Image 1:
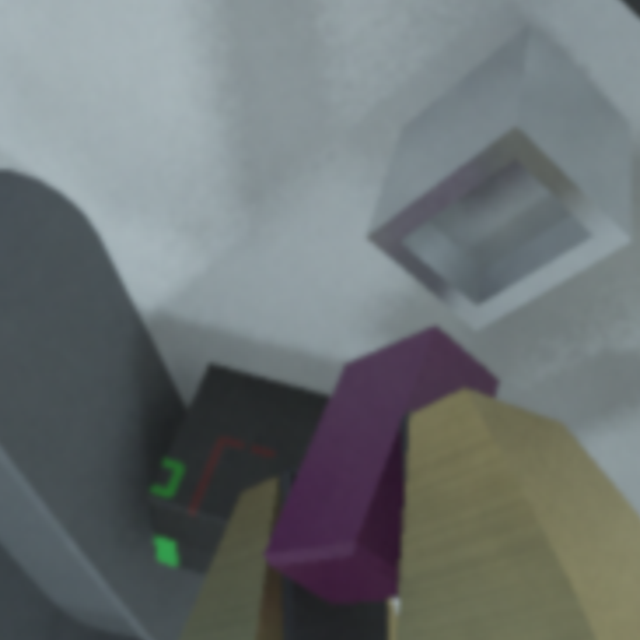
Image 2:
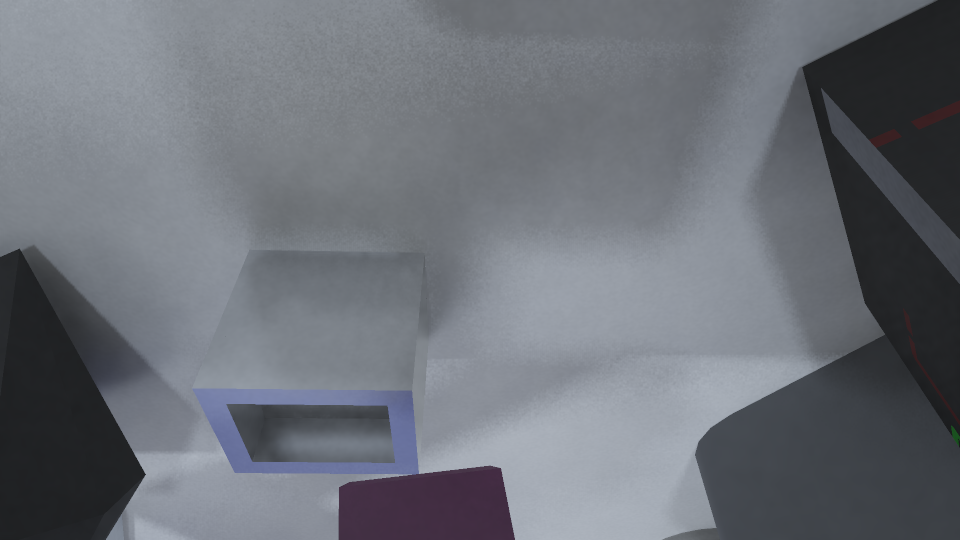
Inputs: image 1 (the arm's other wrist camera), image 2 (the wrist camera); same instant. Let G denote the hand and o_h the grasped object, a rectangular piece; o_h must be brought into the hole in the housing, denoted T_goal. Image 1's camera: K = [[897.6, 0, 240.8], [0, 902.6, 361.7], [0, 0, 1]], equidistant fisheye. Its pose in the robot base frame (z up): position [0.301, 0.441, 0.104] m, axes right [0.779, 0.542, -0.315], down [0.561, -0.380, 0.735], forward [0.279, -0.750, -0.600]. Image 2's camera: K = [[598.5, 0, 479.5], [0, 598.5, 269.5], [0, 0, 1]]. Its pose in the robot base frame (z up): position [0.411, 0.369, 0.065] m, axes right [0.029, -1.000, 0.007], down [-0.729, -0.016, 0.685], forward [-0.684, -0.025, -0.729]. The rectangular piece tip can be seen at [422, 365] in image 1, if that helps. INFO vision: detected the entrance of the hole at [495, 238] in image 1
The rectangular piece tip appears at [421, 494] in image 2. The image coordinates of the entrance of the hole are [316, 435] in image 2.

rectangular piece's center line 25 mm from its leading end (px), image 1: [353, 551]
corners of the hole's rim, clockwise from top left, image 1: [399, 241], [515, 158], [594, 236], [476, 306]
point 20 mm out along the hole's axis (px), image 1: [470, 367]
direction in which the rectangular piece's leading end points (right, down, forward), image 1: [0.39, -0.79, 0.48]
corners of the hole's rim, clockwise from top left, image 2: [226, 403], [387, 405], [395, 462], [252, 461]
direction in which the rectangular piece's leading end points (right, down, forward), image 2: [-0.16, -0.68, 0.72]
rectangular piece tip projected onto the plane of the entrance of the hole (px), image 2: [426, 419]
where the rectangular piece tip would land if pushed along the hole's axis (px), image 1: [436, 308]

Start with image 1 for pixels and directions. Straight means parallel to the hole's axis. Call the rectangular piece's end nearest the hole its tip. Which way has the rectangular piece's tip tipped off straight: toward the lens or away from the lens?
Toward the lens, by 7°.

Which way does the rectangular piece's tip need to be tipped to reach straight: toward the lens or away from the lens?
Away from the lens, by 7°.

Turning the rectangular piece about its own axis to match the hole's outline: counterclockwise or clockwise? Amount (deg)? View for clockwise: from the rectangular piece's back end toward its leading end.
counterclockwise, 1°

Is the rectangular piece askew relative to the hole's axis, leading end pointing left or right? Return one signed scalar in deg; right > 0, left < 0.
5

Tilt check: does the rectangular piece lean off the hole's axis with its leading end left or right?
right

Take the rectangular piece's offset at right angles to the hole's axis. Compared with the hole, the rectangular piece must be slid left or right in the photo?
Right

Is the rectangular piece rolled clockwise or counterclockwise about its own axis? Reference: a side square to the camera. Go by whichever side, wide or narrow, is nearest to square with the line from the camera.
clockwise

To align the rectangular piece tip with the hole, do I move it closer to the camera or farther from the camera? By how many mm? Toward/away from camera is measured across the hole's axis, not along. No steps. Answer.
closer, 13.6 mm

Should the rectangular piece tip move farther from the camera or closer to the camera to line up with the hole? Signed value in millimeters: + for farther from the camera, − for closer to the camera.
-13.6
